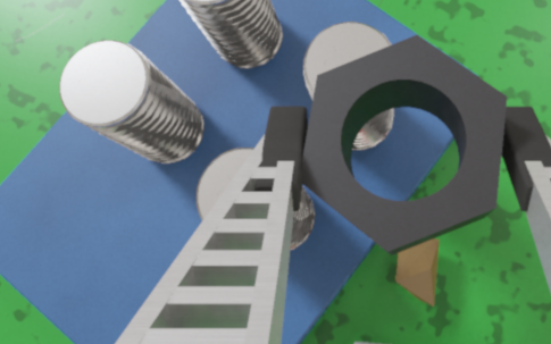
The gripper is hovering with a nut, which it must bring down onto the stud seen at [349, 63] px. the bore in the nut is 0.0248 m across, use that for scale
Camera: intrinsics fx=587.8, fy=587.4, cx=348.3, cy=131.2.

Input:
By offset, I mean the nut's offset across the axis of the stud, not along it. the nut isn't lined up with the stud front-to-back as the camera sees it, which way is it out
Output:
forward, toward the camera

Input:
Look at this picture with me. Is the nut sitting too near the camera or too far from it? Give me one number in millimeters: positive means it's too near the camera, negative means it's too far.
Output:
+25 mm

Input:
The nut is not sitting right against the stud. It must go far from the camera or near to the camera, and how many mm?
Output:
Far from the camera, by 25 mm.

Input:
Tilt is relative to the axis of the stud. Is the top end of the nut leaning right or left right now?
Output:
Left

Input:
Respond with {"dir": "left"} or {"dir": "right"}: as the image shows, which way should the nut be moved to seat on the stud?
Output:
{"dir": "left"}

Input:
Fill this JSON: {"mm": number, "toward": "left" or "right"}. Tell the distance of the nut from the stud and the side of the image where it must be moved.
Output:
{"mm": 12, "toward": "left"}
